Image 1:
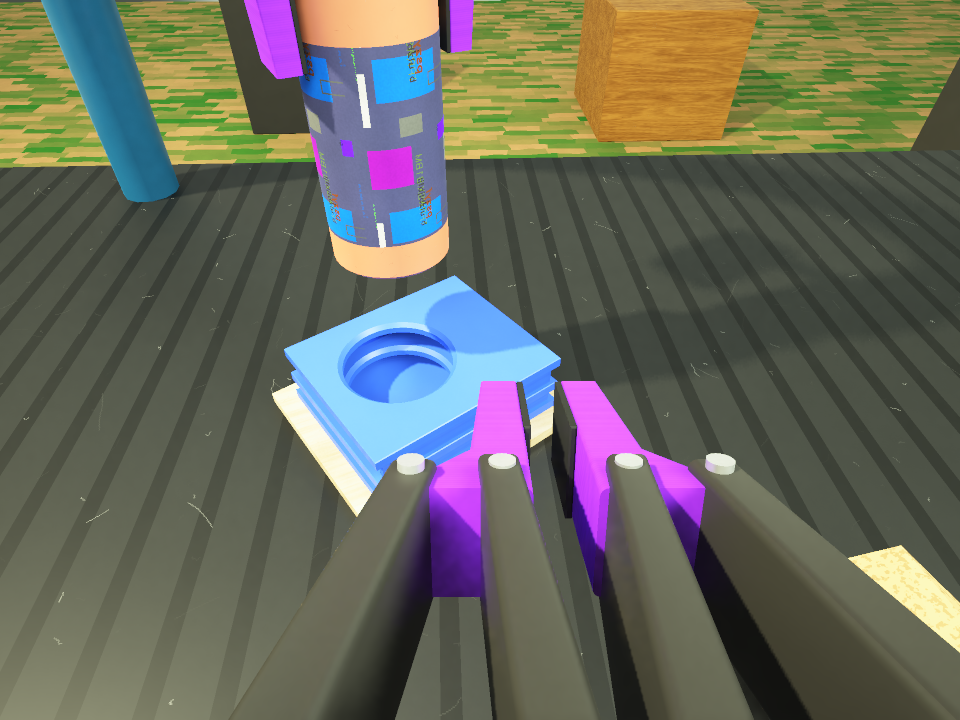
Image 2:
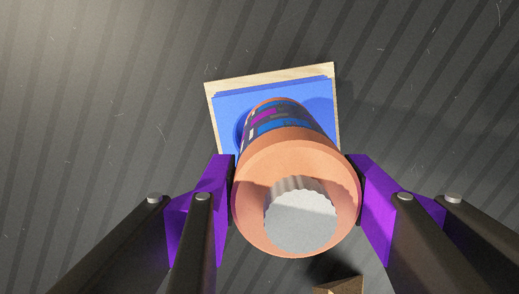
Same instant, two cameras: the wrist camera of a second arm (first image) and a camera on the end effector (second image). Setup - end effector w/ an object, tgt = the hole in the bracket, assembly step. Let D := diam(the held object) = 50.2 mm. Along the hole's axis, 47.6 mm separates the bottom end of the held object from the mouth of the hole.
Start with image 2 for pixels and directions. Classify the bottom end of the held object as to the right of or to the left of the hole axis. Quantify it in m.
0.0118 m right

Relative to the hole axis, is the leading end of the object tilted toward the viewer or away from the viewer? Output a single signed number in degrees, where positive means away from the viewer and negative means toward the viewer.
1

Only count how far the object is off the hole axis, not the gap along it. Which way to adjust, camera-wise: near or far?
Far.
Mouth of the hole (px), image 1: (397, 359)
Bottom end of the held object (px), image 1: (392, 249)
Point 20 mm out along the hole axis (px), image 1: (393, 327)
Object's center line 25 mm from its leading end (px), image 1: (386, 196)
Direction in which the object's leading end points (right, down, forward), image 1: [0.00, 0.74, 0.68]
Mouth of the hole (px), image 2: (264, 135)
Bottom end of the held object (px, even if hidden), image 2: (279, 131)
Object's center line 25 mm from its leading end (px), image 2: (281, 141)
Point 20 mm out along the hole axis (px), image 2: (264, 143)
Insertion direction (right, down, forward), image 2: [0.00, -0.33, 0.94]
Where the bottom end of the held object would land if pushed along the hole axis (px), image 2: (275, 116)
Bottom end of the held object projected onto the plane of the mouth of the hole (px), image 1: (401, 332)

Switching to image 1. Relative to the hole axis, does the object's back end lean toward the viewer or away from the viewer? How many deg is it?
1 deg away

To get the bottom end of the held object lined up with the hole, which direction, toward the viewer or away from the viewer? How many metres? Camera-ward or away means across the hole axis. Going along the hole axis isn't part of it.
0.0199 m toward
